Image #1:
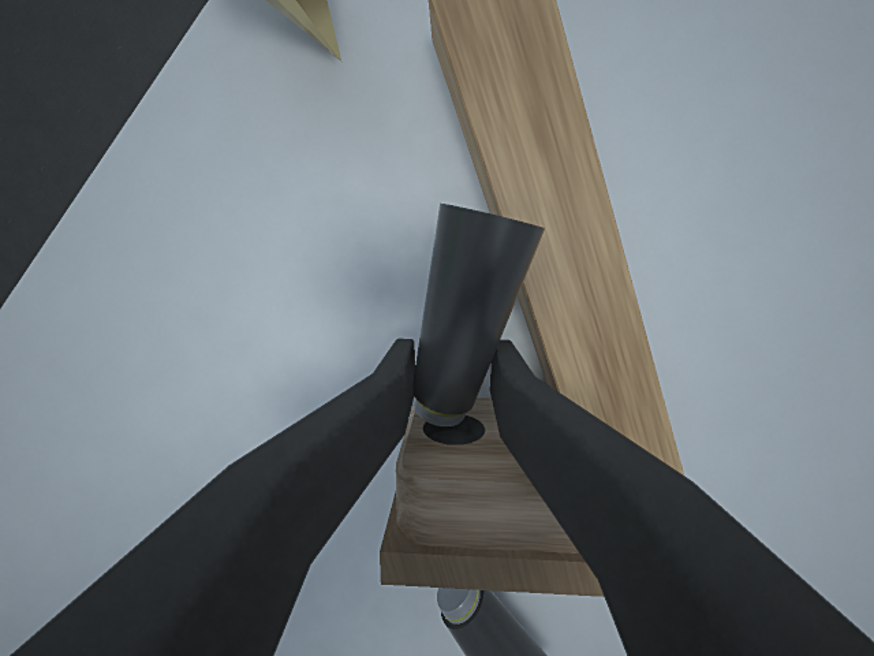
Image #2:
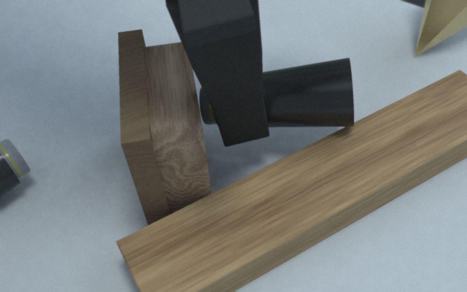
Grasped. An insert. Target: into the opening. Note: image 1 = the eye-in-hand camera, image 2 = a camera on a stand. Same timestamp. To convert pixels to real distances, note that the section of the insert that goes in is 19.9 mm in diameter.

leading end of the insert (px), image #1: (439, 409)
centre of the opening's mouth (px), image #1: (453, 427)
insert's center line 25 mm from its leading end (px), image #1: (454, 351)
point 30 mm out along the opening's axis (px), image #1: (454, 346)
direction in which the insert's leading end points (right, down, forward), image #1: [-0.22, 0.91, 0.34]
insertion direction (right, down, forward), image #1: [0.00, 0.98, 0.18]
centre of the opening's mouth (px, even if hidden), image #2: (197, 104)
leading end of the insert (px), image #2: (204, 105)
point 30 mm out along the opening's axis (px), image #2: (259, 95)
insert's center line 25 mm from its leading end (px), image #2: (254, 100)
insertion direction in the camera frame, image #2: [-0.99, 0.15, -0.08]
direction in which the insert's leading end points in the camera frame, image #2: [-0.98, 0.07, 0.19]
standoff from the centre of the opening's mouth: 3.6 mm
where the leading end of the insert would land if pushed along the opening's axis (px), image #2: (197, 106)
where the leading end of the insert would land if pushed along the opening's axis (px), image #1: (439, 418)
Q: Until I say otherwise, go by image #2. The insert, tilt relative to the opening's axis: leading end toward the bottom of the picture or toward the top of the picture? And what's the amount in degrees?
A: 3° up
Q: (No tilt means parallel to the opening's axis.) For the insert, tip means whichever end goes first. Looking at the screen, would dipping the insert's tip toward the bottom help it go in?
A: Yes
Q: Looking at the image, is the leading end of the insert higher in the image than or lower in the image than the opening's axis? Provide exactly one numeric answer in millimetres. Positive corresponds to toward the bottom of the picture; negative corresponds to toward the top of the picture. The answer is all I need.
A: 0.6
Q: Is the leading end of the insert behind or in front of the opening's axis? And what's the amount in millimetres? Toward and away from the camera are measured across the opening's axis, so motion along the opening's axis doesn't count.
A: 8.6 mm behind
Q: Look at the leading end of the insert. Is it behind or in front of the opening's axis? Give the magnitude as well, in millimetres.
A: 8.6 mm behind
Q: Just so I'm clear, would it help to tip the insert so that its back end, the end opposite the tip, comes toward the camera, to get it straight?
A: No
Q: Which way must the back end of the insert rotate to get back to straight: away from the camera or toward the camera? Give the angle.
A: Away from the camera, 16°
